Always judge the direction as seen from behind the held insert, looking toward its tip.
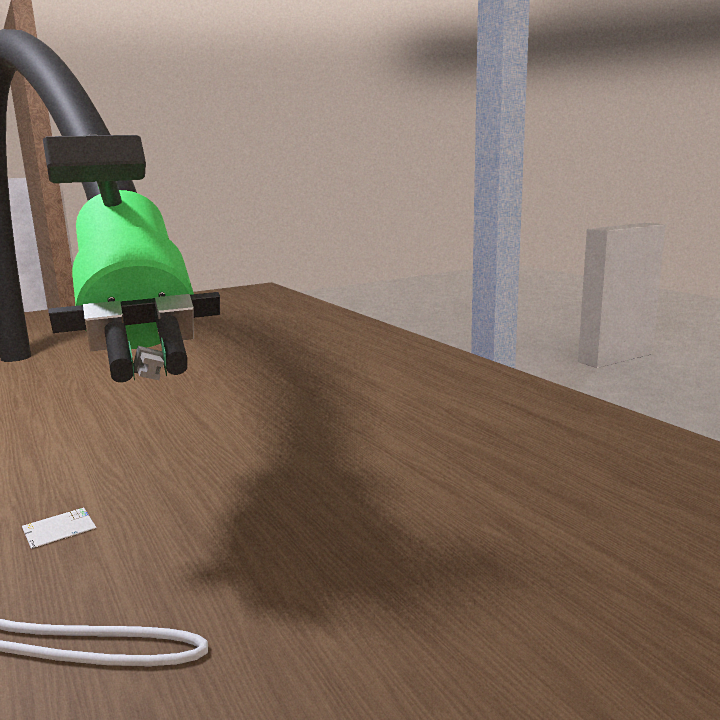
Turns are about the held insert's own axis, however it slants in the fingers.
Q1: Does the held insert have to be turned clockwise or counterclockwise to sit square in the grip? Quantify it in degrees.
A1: clockwise, 21 degrees
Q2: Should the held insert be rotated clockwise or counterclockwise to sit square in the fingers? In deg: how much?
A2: clockwise, 21 degrees
